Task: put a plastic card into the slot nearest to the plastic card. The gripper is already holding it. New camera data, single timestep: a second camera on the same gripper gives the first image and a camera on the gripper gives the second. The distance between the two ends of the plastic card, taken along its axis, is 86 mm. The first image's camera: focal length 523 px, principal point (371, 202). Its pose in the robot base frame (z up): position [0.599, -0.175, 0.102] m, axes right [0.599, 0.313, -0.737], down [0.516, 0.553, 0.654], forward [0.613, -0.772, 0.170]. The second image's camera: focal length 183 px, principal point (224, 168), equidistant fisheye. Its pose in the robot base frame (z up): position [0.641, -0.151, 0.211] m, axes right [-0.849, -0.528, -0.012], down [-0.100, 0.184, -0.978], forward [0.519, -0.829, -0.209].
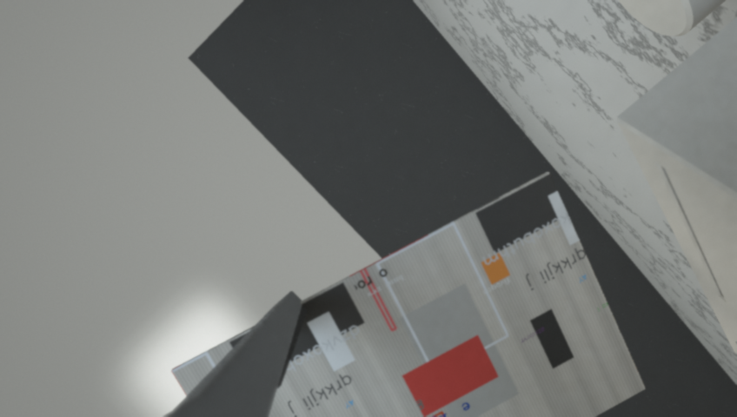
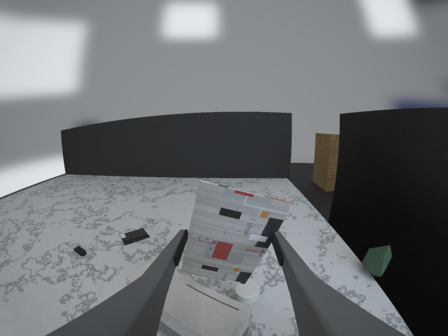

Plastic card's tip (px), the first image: (598, 283)
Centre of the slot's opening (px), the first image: (696, 242)
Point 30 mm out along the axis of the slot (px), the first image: (574, 334)
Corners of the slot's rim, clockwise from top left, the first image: (658, 167), (664, 171), (723, 298), (718, 294)
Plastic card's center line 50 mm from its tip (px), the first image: (391, 395)
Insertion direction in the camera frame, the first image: [0.74, -0.65, -0.17]
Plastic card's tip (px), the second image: (213, 278)
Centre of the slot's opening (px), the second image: (210, 296)
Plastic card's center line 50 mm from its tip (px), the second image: (230, 238)
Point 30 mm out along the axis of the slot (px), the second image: (208, 274)
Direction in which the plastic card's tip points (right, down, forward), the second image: [-0.25, 0.89, 0.38]
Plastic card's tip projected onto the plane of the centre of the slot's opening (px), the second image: (214, 292)
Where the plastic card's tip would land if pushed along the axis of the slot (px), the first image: (673, 225)
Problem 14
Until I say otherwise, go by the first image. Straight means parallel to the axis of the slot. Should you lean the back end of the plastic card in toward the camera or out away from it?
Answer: away
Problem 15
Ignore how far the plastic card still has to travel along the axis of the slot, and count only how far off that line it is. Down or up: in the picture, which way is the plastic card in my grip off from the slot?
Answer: up
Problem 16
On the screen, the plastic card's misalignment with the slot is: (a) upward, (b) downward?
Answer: (a) upward
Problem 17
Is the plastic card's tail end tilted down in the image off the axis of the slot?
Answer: No
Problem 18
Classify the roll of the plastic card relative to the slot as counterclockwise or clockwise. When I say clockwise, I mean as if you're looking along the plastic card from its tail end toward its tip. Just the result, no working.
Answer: Counterclockwise
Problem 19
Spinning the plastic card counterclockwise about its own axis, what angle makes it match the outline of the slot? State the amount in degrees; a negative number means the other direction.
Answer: -30
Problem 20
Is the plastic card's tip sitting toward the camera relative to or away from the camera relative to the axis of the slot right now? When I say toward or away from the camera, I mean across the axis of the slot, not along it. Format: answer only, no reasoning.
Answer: Away
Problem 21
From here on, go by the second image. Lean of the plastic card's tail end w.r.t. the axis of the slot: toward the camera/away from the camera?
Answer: Toward
